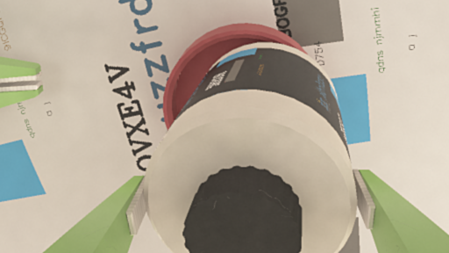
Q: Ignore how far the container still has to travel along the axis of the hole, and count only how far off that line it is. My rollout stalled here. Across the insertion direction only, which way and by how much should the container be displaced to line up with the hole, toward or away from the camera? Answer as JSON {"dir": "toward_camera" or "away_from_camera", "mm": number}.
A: {"dir": "away_from_camera", "mm": 2.6}

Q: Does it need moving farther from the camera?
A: Yes.

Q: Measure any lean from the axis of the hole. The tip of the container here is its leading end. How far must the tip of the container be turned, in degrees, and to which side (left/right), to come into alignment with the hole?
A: 6 degrees, left

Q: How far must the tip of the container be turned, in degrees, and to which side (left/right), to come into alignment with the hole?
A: 6 degrees, left

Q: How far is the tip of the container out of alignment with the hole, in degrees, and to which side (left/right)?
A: 6 degrees, right

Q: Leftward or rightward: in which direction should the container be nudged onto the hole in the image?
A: Leftward

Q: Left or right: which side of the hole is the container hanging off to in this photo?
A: right
